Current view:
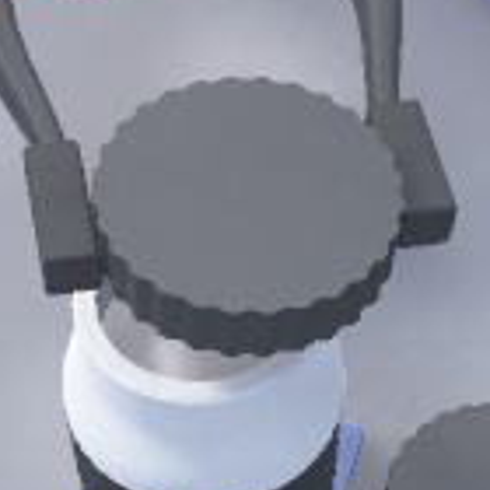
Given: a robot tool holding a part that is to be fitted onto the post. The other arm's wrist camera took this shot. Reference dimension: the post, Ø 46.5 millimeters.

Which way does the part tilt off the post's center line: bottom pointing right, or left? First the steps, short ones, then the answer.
Bottom at (245, 235)
10 mm back along its center line: (247, 195)
If it were straight, that would be at (245, 195)
The difference has a component of 2.7 px right
At about 5.94 px/mm, that's 2.7 / 5.94 = 0.5 mm
Its tail end leans asin(0.5 / 10) = 3° that way, so its bottom points left
=> left
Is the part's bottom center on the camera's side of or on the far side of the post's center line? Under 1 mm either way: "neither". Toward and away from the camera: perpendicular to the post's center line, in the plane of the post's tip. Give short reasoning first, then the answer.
Bottom at (245, 235), post at (199, 295)
Gap along the axis ≈ 12.9 mm
Pushed straight on, it lands at (245, 282)
Its miss has a component of 11.7 px away from the camera
Scale that way ≈ 4.36 px/mm
Offset = 11.7 / 4.36 = 2.7 mm
=> far side
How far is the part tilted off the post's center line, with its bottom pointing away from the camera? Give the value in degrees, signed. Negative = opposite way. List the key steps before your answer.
Bottom at (245, 235)
10 mm back along its center line: (247, 195)
If it were straight, that would be at (245, 195)
The difference has a component of 0.3 px away from the camera
At about 4.54 px/mm, that's 0.3 / 4.54 = 0.1 mm
Its tail end leans asin(0.1 / 10) = 1° that way, so its bottom points towards the camera
=> -1
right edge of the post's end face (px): (321, 292)
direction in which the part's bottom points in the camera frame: [-0.03, 0.48, 0.88]
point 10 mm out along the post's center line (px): (197, 259)
